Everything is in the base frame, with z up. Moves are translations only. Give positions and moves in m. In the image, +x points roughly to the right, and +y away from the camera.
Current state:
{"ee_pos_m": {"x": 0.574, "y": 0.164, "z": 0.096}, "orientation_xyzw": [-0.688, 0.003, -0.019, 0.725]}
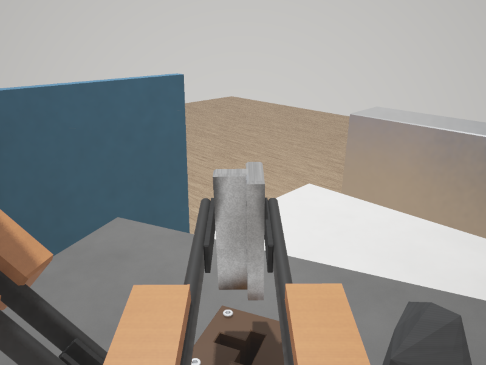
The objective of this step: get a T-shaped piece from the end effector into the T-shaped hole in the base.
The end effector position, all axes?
{"x": 0.574, "y": 0.164, "z": 0.096}
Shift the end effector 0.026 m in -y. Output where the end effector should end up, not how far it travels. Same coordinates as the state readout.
{"x": 0.574, "y": 0.138, "z": 0.096}
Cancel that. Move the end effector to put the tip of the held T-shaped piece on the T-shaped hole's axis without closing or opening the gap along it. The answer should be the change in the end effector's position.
{"x": -0.001, "y": -0.009, "z": 0.000}
